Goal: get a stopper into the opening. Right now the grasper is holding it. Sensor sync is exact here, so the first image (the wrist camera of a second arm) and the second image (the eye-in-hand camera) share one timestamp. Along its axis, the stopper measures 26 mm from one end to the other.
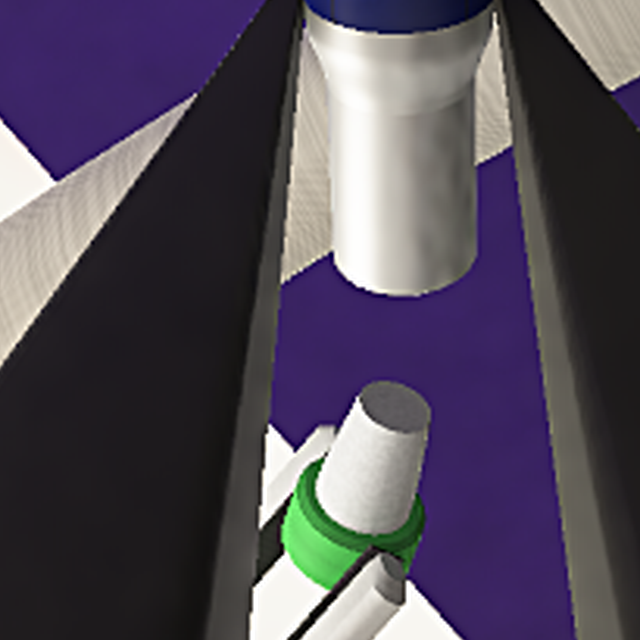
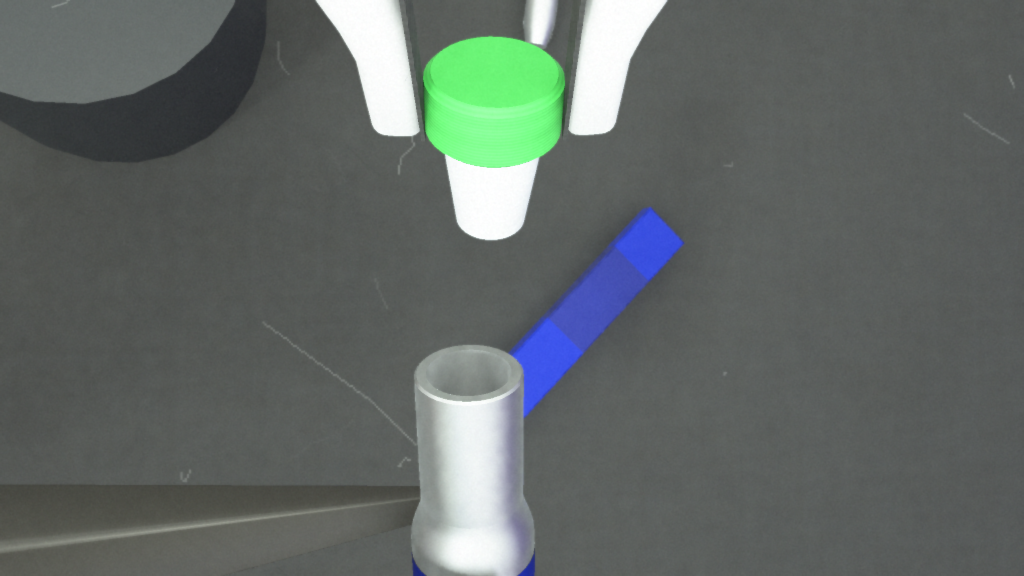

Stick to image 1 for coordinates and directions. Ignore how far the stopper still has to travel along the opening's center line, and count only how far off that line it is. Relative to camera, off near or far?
Far
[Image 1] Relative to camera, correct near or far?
Near
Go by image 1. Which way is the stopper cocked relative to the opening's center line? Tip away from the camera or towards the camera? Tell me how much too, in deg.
Away, 3°
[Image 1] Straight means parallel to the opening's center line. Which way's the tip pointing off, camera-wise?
Away from the camera.
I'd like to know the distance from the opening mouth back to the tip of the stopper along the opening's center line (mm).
28.6 mm
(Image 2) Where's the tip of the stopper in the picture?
[490, 216]
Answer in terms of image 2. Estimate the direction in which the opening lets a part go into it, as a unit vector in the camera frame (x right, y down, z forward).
[0.00, 0.89, 0.46]
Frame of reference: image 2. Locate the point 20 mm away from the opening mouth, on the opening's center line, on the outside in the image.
[466, 265]
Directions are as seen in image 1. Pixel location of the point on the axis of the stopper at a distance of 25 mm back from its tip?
[346, 543]
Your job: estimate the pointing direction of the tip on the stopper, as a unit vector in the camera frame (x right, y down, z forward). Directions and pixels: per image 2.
[-0.04, 0.70, 0.71]
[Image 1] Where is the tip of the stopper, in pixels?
[395, 406]
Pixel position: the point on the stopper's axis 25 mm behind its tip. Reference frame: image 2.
[494, 77]
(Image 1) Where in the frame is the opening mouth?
[404, 252]
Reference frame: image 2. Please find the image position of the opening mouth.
[468, 371]
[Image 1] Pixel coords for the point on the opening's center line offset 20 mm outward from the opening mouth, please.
[407, 374]
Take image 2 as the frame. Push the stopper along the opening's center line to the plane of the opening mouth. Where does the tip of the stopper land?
[492, 373]
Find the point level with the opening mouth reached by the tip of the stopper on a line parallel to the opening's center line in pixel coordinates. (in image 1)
[391, 235]
